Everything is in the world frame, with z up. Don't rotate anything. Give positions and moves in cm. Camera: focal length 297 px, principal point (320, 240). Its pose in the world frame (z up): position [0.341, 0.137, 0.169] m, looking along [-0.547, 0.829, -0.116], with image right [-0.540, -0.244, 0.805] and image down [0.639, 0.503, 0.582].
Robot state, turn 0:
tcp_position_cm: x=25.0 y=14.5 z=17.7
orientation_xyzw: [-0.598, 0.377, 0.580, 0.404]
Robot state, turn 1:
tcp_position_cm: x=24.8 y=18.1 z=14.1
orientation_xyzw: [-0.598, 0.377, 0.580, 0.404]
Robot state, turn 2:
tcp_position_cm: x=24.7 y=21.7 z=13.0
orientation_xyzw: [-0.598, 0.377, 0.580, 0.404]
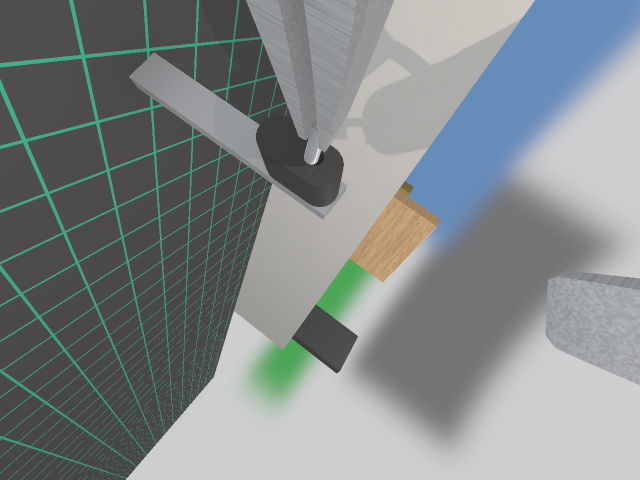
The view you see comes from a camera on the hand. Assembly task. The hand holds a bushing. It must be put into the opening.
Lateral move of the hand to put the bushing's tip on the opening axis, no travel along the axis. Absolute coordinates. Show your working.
Now at x=24.7 y=21.7 z=13.0
Move by x=-0.2 y=-0.1 z=0.1
x: 24.7 - 0.2 = 24.5
y: 21.7 - 0.1 = 21.6
z: 13.0 + 0.1 = 13.1
So: x=24.5 y=21.6 z=13.1
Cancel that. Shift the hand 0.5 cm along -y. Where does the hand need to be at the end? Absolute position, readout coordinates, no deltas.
x=24.7 y=21.2 z=13.0
